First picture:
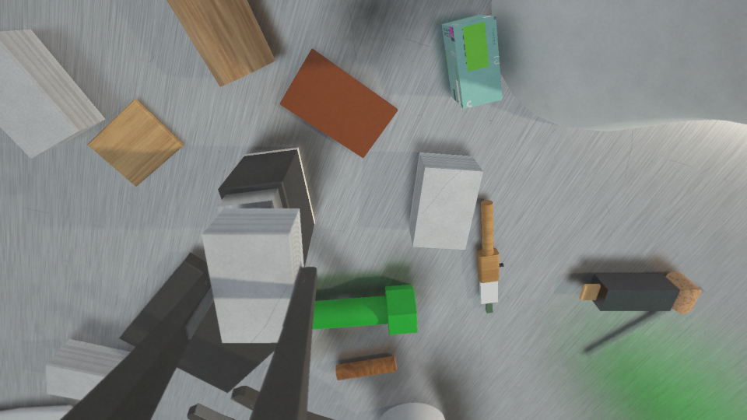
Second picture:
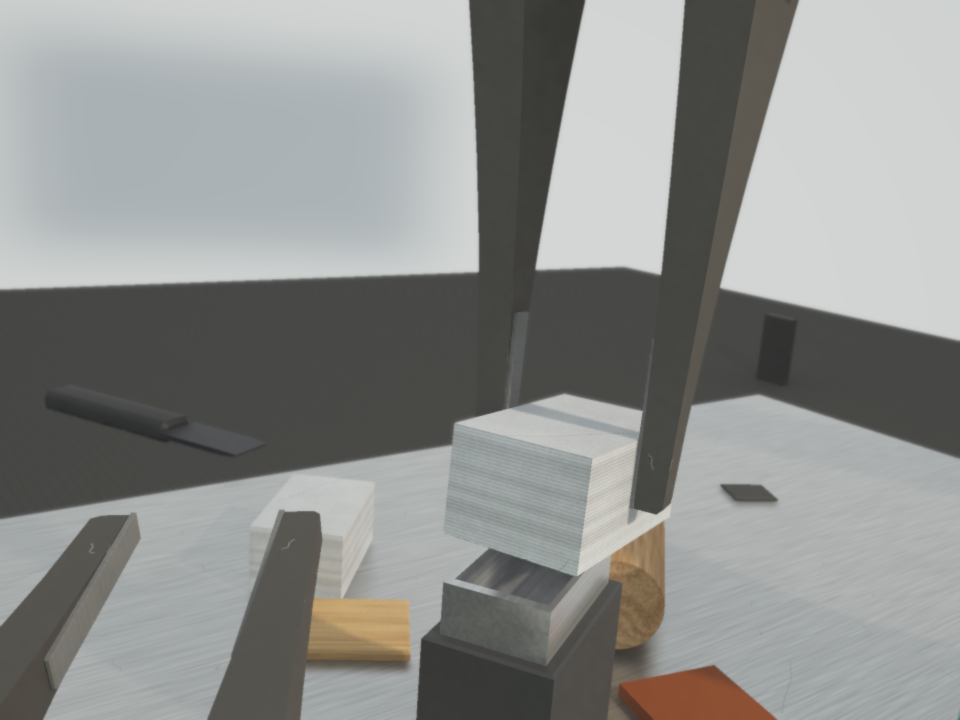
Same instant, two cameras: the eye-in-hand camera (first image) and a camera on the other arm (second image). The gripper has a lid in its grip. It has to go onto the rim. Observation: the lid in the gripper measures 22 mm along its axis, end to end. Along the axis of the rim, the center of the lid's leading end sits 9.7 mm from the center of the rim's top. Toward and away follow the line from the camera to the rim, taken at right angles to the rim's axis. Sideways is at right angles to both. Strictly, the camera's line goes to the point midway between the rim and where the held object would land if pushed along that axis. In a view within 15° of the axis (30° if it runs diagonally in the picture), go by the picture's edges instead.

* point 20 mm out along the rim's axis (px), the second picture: (541, 468)
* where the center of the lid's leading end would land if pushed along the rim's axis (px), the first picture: (273, 246)

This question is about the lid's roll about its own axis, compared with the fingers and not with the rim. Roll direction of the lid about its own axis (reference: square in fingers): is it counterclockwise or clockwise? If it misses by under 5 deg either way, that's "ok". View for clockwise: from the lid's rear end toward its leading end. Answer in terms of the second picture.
ok
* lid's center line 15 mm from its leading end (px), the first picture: (258, 281)
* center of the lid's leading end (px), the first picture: (267, 260)

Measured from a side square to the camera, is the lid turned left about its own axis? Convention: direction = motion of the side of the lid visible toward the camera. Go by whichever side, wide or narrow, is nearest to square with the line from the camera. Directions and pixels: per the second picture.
yes
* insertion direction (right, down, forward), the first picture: [-0.02, -0.46, 0.89]
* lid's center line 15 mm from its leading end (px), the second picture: (572, 454)
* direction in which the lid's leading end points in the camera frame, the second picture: [-0.11, 0.98, 0.17]
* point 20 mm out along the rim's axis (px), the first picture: (244, 274)
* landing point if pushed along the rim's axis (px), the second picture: (559, 568)
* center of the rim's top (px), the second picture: (533, 558)

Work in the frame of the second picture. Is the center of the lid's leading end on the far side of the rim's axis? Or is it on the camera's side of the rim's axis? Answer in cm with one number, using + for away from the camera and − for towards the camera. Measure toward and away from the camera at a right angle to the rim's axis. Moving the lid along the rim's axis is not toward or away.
-0.37

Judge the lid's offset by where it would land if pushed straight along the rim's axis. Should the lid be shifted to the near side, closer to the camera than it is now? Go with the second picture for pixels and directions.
No
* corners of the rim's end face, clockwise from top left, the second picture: (443, 581), (519, 514), (613, 537), (551, 612)

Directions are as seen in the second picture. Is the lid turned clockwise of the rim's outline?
Yes.
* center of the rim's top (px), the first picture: (257, 244)
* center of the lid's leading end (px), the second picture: (563, 525)

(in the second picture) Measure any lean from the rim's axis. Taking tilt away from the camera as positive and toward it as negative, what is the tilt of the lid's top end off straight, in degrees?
+4°
